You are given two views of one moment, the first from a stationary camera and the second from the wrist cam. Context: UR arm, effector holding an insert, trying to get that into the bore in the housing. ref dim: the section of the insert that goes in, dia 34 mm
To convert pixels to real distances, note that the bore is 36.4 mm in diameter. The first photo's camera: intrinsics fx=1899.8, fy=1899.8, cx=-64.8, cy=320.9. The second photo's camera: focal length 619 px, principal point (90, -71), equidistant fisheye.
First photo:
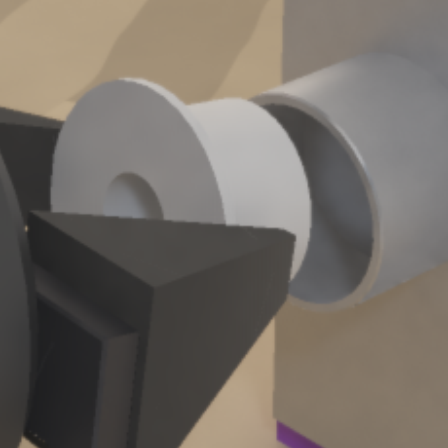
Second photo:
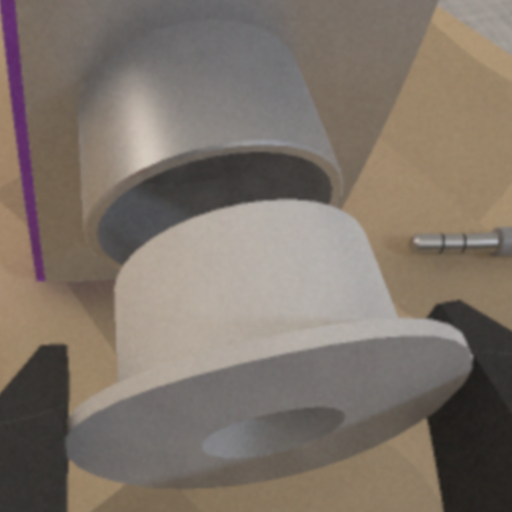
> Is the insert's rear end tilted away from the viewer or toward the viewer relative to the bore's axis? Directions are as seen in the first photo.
Toward

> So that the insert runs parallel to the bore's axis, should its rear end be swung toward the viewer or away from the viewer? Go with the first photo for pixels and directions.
Away

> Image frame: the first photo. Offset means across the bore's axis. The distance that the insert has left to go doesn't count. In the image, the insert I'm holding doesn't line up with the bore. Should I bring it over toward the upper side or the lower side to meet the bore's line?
lower

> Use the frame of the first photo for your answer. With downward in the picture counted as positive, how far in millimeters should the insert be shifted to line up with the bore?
+4.6 mm

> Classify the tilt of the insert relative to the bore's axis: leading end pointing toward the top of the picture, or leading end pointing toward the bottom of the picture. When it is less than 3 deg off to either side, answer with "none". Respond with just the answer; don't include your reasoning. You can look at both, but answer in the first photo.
Down

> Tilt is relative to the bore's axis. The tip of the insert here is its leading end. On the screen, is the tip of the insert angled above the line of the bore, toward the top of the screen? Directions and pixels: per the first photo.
No

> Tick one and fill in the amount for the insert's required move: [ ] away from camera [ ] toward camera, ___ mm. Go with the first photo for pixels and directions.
Away from camera, 3.7 mm
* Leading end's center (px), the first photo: (240, 199)
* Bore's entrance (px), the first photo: (295, 205)
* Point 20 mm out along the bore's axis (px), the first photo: (208, 242)
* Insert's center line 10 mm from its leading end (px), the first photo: (193, 209)
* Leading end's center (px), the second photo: (243, 282)
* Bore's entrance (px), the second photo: (217, 223)
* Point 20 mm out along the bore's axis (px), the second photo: (242, 342)
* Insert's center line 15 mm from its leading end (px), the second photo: (263, 379)
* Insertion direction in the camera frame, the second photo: [-0.05, -0.53, 0.85]
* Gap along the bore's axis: 13.2 mm
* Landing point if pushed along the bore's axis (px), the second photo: (225, 202)
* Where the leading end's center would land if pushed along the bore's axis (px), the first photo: (297, 174)
